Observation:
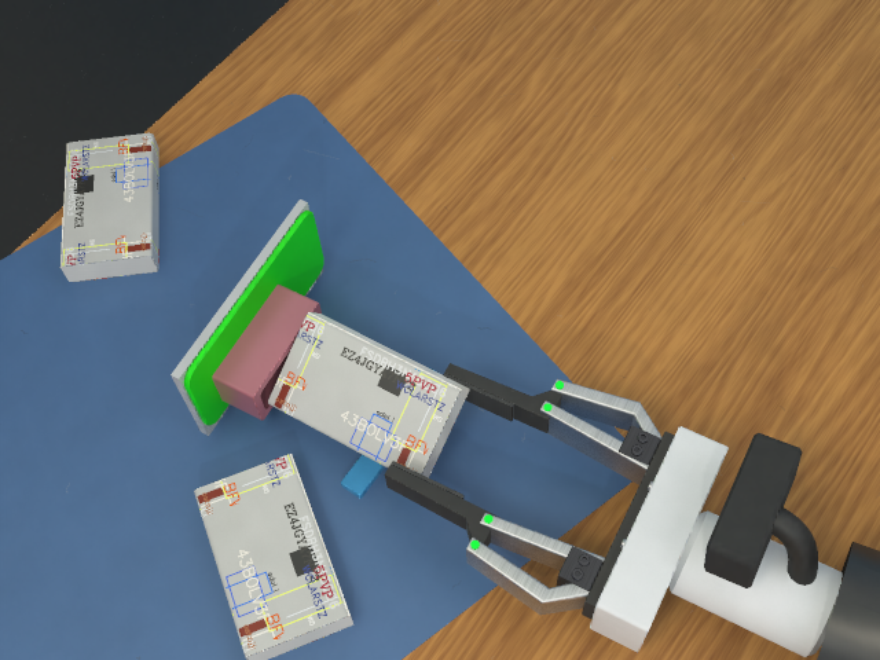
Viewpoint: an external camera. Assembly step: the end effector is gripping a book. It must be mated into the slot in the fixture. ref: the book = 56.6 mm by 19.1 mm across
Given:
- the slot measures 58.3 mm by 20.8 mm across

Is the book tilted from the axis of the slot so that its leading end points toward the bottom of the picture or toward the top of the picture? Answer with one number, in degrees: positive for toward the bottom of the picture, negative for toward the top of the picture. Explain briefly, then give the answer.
Leading end at (294, 358)
50 mm back along its center line: (369, 397)
If it were straight, that would be at (370, 395)
The difference has a component of 2.5 px toward the bottom of the picture
At about 1.82 px/mm, that's 2.5 / 1.82 = 1.4 mm
Its tail end leans asin(1.4 / 50) = 2° that way, so its leading end points toward the top of the picture
Final answer: -2
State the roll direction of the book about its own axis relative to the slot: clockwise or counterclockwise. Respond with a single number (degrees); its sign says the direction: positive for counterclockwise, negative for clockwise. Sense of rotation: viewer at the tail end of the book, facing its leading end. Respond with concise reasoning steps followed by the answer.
Across its leading end, its midline runs from (273, 403) to (314, 312)
Matched to the slot, that would run from (265, 397) to (321, 320)
So it's rolled about 30° counterclockwise
Final answer: +30
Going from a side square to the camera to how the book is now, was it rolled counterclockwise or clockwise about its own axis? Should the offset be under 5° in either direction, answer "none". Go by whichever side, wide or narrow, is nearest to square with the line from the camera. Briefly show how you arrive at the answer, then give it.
Across its leading end, its midline runs from (273, 403) to (314, 312)
Square to the camera, that would run from (270, 403) to (317, 314)
So it's rolled about 10° counterclockwise
Final answer: Counterclockwise
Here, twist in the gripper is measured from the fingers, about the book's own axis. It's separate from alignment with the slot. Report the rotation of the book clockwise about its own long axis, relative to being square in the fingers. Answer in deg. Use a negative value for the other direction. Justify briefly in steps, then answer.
Across its leading end, its midline runs from (273, 403) to (314, 312)
Square in the fingers, that would run from (265, 397) to (321, 320)
So it's rolled about 30° counterclockwise
Final answer: -30
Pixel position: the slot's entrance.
(291, 361)
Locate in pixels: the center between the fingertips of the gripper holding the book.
(419, 424)
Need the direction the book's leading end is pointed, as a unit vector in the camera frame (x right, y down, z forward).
[-0.86, -0.42, 0.28]
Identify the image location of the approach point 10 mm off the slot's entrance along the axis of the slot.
(306, 369)
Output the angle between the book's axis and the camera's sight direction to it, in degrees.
68°
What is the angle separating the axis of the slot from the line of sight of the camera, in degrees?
68°
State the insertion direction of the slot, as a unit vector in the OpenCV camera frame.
[-0.88, -0.40, 0.27]
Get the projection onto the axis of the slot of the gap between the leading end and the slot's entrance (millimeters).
1.0 mm
